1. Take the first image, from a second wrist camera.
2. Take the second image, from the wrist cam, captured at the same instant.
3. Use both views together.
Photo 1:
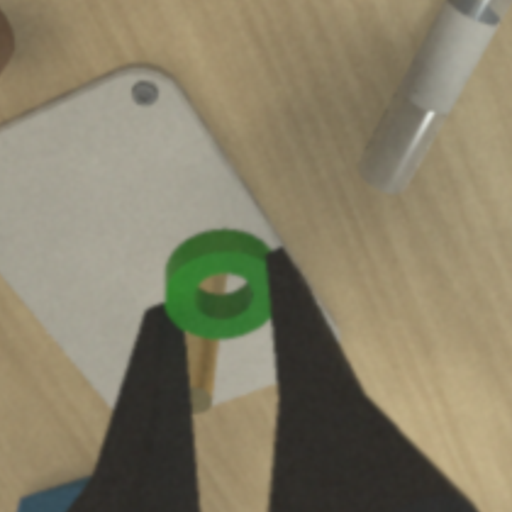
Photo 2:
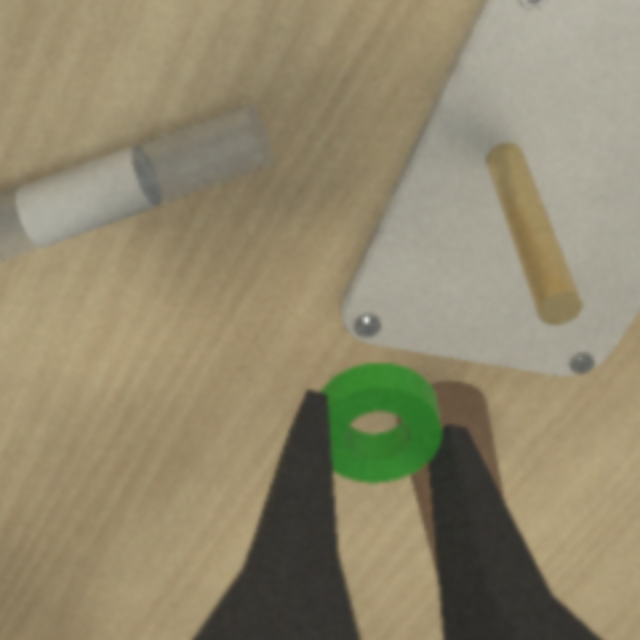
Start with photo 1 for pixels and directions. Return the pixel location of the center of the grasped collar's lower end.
(221, 271)
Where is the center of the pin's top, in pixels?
(193, 400)
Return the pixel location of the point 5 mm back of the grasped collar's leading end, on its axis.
(223, 294)
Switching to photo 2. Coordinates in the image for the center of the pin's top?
(560, 308)
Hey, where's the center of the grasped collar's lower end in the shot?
(375, 409)
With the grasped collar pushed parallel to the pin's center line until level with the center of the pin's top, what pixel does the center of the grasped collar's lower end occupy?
(374, 401)
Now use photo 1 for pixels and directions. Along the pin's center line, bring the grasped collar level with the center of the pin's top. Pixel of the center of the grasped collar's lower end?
(222, 265)
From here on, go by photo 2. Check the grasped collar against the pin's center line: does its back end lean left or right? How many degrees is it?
Left, 2 degrees
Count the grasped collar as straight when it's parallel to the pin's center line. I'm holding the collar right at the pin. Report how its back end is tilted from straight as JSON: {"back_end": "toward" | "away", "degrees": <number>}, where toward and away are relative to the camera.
{"back_end": "toward", "degrees": 8}
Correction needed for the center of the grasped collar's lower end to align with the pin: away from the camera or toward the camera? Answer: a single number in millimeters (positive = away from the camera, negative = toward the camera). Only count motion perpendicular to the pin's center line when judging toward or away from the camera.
-9.0
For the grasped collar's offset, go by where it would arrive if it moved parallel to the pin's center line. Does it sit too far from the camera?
Yes.
